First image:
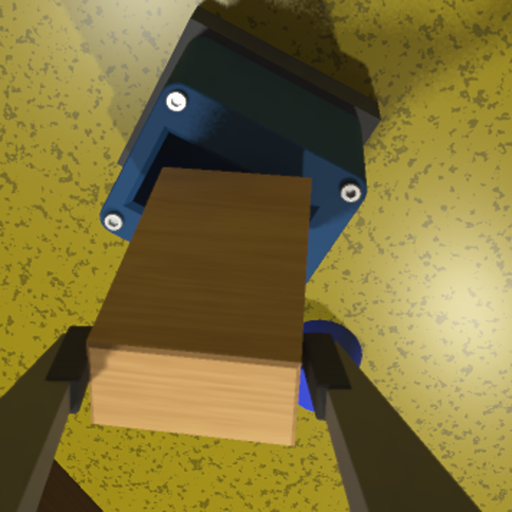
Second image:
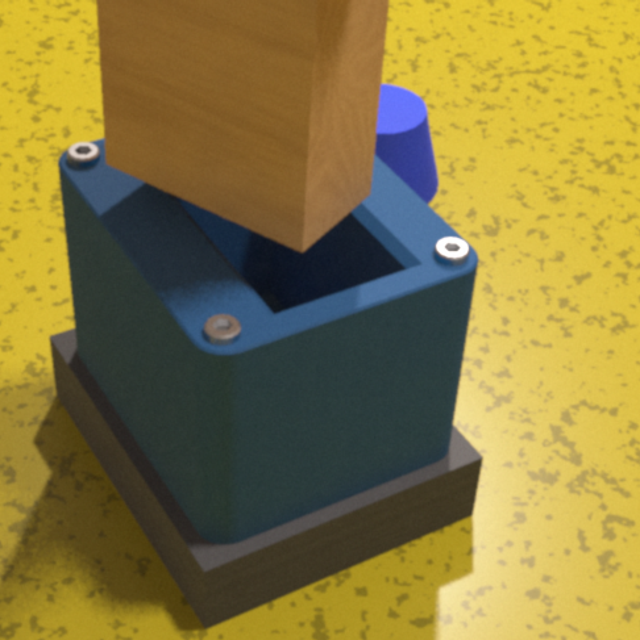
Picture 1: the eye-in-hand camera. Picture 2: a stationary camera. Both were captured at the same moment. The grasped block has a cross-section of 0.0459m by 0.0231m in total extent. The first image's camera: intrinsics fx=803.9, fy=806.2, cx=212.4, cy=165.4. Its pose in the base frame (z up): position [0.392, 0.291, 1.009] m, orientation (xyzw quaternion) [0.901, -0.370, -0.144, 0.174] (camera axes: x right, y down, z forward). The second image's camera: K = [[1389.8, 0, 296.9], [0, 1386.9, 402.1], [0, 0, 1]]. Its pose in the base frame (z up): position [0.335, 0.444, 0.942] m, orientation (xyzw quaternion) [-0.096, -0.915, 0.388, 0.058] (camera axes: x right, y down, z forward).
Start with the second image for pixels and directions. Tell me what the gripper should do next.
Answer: Roll the grasped block 26° clockwise, as seen from its rear end. Move the grasped block 7 mm right. Then push it straight in.
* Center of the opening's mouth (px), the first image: (219,206)
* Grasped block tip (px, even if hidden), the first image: (235,204)
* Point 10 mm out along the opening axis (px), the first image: (215,221)
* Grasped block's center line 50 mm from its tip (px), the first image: (214,296)
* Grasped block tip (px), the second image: (237,182)
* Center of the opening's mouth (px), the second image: (275,209)
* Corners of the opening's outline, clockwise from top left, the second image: (151,161), (275,127), (408,261), (274,306)
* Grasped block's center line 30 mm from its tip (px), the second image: (239,41)
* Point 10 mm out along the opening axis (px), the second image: (276,166)
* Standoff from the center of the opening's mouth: 6 mm
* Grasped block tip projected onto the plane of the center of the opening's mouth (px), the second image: (237,210)
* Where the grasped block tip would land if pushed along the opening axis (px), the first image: (238,194)
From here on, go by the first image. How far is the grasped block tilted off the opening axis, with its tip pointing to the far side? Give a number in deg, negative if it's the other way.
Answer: -1
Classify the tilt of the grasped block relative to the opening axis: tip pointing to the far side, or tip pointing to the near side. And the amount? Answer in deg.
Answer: Near side, 1°
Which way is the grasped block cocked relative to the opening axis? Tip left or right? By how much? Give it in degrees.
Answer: 0°
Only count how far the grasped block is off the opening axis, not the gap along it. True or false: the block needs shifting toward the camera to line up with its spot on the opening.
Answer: False
